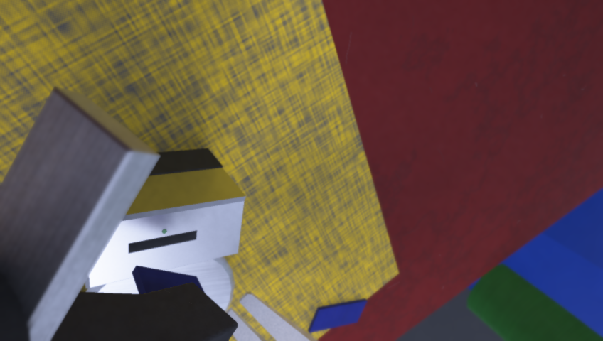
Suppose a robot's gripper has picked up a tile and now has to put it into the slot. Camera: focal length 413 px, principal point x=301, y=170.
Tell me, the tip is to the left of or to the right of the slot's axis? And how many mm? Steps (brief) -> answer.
Tip at x=165, y=274, slot at x=164, y=241
Gap along the axis ≈ 18.0 mm
Pushed straight in, it lands at x=153, y=246
Its miss has a component of 11.4 px left
Scale that way ≈ 2.54 px/mm
Offset = 11.4 / 2.54 = 4.5 mm
Answer: Left, 4.5 mm
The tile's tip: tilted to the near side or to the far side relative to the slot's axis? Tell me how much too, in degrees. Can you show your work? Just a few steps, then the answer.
If it were straight, the tile would be seen about 44° from end-on
It's seen about 45° from end-on
Its tail end leans 45 - 44 = 1° to the far side, so its tip points to the near side
Answer: Near side, 1°
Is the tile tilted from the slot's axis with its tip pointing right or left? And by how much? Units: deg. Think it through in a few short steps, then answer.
Tip at x=165, y=274
10 mm back along its center line: x=173, y=291
If it were straight, that would be at x=173, y=291
The difference has a component of 0.1 px left
At about 2.91 px/mm, that's 0.1 / 2.91 = 0.0 mm
Its tail end leans asin(0.0 / 10) = 0° that way
Answer: 0°
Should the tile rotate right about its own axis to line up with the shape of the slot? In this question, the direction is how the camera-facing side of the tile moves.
No
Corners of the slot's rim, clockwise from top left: x=128, y=243, x=196, y=230, x=196, y=239, x=128, y=253
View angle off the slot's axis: 40°
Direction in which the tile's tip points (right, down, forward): [-0.51, -0.47, 0.72]
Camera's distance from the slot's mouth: 18.7 cm
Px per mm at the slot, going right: 2.5
